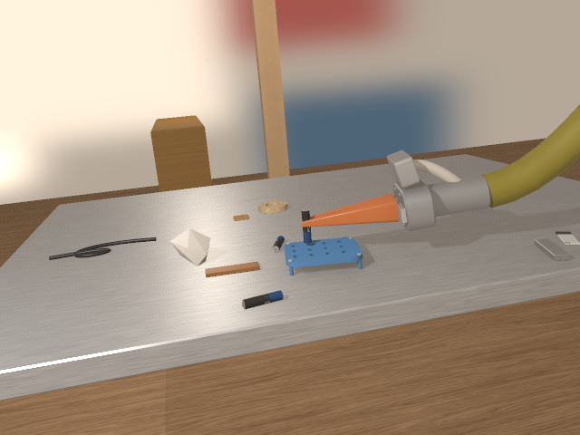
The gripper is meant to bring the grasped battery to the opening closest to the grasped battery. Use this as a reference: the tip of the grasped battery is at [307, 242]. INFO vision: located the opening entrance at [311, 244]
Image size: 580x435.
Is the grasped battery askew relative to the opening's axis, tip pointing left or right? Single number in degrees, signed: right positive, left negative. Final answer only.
0

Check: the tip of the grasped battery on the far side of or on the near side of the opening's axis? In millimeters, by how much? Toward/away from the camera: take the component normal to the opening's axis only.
Unclear from this view: somewhere between 6.0 mm to the near side and 11.0 mm to the far side. A closer look or another angle would help.

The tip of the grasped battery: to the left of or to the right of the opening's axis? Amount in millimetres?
left, 4.2 mm

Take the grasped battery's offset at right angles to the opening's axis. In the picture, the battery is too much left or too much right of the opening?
Too much left

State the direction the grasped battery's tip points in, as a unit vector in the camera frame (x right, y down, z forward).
[0.08, 0.95, 0.30]

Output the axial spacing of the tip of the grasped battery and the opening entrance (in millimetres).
3.7 mm

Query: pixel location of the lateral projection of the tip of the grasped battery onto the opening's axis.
[310, 241]

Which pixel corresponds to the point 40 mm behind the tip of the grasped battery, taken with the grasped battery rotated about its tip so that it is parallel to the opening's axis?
[305, 212]

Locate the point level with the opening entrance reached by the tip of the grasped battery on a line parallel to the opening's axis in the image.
[307, 244]
